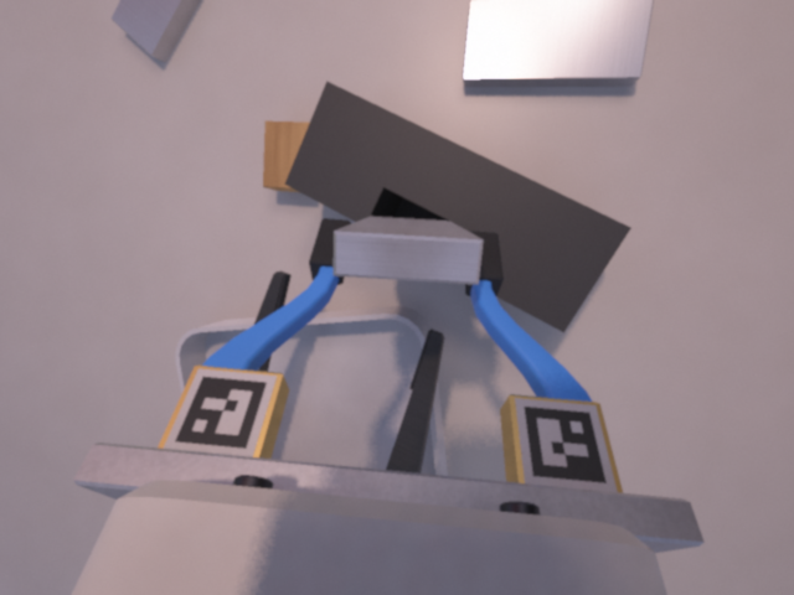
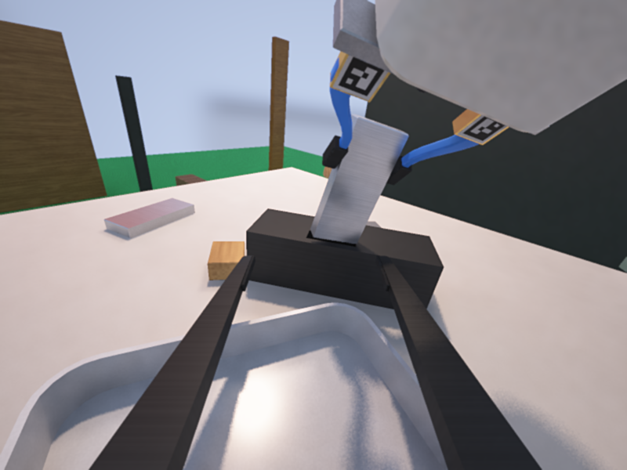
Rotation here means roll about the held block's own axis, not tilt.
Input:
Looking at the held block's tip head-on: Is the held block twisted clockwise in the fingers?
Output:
yes

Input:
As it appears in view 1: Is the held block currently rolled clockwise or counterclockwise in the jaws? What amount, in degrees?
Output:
counterclockwise, 2°

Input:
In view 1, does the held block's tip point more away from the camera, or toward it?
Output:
away

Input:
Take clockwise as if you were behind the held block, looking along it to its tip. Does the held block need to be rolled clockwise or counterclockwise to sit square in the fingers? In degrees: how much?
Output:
clockwise, 2°
